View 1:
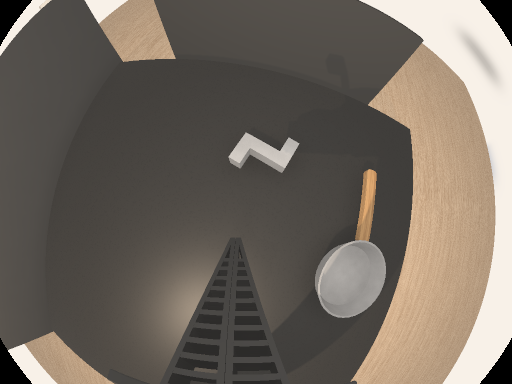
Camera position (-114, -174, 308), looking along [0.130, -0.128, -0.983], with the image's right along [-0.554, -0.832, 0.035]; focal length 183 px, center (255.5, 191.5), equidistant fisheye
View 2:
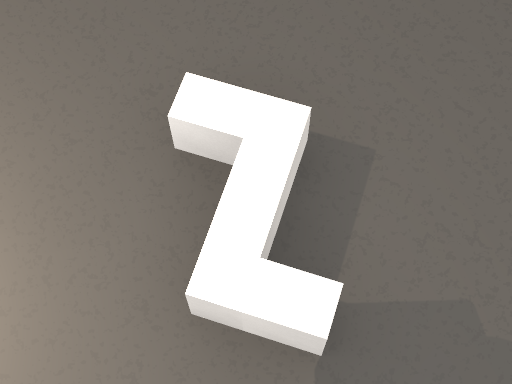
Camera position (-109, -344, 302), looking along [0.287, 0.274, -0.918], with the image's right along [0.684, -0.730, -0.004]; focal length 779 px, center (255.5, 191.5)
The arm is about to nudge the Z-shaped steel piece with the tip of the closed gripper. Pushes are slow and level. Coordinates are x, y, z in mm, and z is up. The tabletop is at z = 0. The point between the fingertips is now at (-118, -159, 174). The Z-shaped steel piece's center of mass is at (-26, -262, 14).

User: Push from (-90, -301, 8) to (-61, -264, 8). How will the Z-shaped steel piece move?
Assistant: It slides, and turns clockwise by about 10° (seen from above).
